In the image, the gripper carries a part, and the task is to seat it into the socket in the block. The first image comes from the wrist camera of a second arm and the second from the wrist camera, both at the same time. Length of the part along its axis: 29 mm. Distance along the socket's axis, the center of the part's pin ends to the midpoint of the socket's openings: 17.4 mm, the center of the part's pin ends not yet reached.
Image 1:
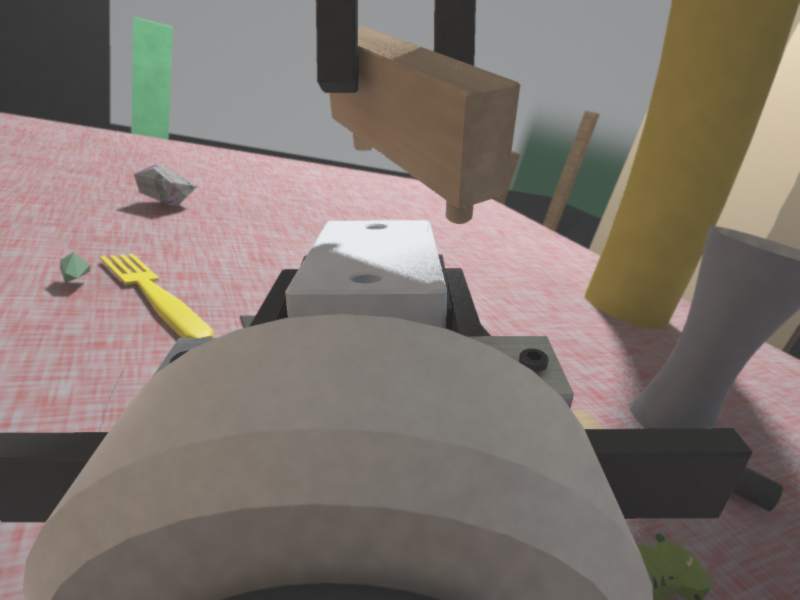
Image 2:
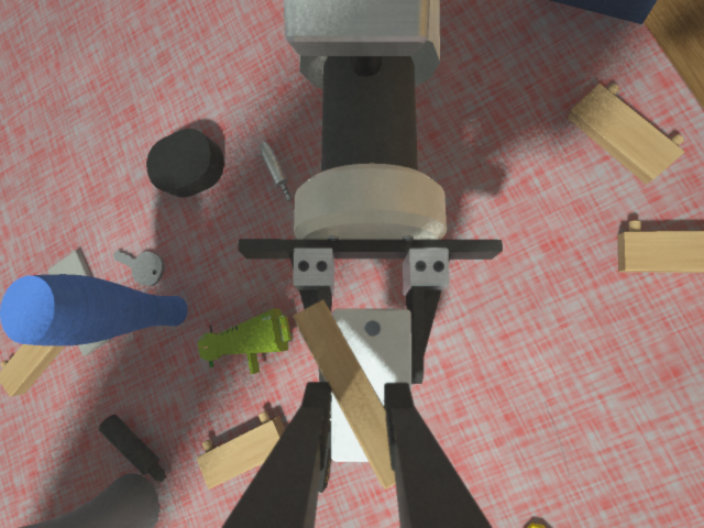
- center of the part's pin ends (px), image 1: (405, 178)
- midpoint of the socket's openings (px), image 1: (372, 247)
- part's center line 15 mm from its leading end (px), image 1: (404, 118)
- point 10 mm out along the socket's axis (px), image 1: (370, 209)
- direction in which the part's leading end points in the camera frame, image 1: [0.02, 0.77, 0.64]
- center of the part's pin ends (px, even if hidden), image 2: (351, 396)
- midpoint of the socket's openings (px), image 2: (372, 384)
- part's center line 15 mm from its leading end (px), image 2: (351, 392)
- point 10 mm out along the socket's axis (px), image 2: (373, 388)
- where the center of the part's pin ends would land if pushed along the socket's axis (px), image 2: (351, 387)
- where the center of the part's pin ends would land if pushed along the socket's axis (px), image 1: (405, 245)
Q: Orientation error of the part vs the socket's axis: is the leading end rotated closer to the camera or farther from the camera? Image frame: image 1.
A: farther
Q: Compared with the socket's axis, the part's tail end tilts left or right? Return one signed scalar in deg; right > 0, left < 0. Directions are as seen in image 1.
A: -1
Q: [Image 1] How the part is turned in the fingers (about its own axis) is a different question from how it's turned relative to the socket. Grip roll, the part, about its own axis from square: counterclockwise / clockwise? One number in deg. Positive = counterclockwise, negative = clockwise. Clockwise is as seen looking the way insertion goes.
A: 30
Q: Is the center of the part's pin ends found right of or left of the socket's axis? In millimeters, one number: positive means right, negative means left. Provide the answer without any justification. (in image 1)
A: 9
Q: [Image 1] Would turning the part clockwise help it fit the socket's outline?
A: Yes.
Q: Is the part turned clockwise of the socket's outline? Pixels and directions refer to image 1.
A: No.
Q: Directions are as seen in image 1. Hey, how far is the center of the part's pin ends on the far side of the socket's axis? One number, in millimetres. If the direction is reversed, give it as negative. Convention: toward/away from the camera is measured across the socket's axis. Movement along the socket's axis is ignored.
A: 1
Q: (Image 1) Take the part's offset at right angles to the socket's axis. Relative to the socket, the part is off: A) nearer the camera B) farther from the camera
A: B
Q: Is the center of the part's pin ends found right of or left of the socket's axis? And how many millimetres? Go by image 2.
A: 9 mm left
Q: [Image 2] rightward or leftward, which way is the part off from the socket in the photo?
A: leftward
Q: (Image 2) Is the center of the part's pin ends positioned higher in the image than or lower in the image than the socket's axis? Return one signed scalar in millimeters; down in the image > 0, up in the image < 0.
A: 1
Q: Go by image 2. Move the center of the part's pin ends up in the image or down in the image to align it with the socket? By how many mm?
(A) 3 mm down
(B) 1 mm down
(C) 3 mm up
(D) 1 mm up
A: D
